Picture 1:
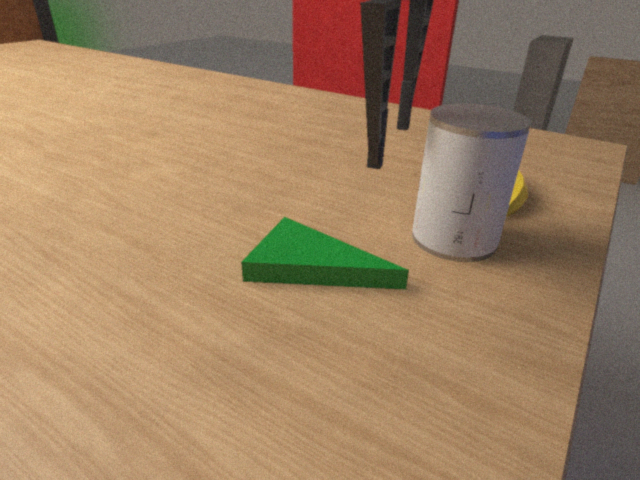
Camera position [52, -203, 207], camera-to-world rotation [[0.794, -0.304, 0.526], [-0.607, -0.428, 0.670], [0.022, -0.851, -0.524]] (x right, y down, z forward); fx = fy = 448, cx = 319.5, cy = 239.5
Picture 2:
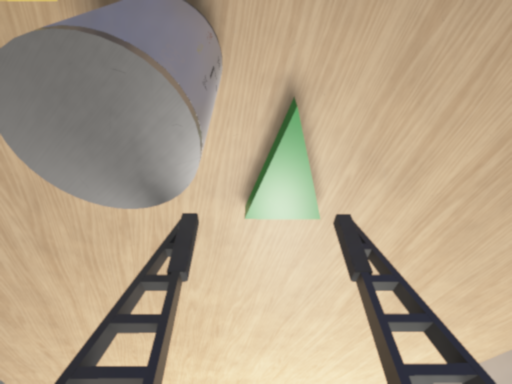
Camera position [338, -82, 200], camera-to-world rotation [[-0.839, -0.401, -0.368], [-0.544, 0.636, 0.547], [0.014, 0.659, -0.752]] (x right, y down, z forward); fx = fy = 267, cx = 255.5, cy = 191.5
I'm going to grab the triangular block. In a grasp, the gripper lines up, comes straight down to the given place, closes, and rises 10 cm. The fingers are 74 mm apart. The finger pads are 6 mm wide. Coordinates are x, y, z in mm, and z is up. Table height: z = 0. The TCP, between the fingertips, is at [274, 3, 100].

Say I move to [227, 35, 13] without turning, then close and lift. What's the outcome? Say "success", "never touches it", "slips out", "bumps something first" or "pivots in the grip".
success

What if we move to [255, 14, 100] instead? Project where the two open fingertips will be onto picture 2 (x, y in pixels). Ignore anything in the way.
[220, 239] and [344, 240]

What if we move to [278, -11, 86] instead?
[207, 180] and [340, 181]
